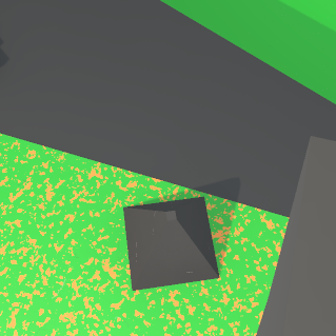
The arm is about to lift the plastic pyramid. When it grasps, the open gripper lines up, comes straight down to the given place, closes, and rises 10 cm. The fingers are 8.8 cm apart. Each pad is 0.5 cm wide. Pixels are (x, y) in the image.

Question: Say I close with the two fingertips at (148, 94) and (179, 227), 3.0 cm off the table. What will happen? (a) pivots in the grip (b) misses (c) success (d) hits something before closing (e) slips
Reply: d
